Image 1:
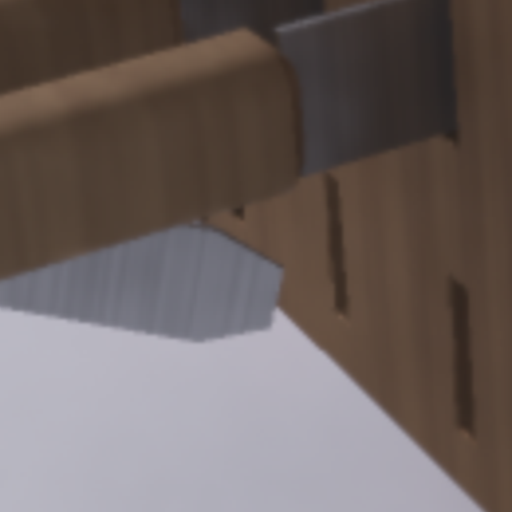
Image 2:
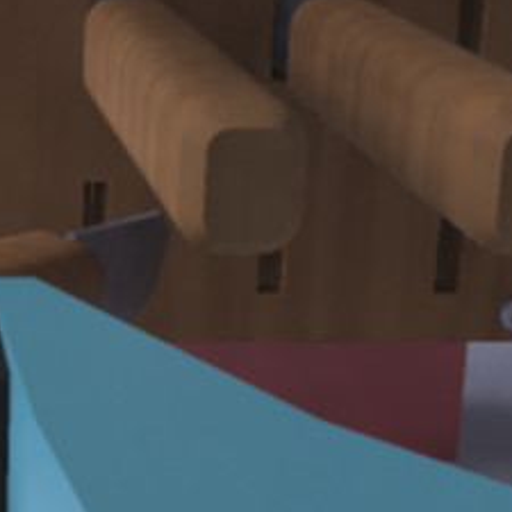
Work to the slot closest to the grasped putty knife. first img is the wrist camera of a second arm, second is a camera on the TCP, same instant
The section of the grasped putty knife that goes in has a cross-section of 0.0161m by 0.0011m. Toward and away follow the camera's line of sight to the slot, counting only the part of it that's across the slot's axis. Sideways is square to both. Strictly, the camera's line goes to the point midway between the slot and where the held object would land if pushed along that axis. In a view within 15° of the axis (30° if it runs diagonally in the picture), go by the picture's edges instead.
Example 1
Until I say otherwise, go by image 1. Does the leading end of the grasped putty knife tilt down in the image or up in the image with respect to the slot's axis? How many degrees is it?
27 degrees down

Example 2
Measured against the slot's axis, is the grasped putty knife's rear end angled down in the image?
No

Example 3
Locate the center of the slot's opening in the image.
(335, 247)

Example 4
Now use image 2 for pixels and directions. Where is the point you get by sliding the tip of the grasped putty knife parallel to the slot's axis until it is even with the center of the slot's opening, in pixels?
(144, 231)

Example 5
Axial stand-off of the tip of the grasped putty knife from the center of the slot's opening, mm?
11.6 mm

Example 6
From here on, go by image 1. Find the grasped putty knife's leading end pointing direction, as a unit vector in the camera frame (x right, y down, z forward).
[0.99, 0.16, -0.05]

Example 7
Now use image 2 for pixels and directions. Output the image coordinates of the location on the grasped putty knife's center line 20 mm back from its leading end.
(119, 274)

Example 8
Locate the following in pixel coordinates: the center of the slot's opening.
(95, 238)

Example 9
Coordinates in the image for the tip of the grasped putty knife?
(161, 259)

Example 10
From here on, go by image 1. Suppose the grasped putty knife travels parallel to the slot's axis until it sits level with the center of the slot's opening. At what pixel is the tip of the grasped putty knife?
(367, 268)

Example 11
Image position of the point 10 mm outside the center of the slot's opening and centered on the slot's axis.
(259, 271)

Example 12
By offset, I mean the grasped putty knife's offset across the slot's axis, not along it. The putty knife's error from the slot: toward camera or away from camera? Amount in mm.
Toward camera, 7.1 mm.

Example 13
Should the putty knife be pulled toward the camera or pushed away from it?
pushed

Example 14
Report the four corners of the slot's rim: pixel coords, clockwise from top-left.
(322, 169), (337, 182), (348, 323), (333, 309)

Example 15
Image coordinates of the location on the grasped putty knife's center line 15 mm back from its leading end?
(146, 274)

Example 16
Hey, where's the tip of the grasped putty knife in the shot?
(277, 297)

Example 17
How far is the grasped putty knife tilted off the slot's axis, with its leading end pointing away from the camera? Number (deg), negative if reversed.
-18

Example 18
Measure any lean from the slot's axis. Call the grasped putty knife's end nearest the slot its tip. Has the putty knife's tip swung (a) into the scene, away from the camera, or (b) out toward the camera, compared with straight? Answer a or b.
b

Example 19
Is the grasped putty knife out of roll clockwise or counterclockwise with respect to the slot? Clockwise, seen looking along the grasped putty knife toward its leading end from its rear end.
Clockwise

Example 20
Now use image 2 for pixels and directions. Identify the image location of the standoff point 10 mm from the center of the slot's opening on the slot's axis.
(106, 262)

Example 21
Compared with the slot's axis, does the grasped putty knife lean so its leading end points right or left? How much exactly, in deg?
18 degrees right

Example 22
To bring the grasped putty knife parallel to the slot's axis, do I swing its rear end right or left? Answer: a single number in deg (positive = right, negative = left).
18
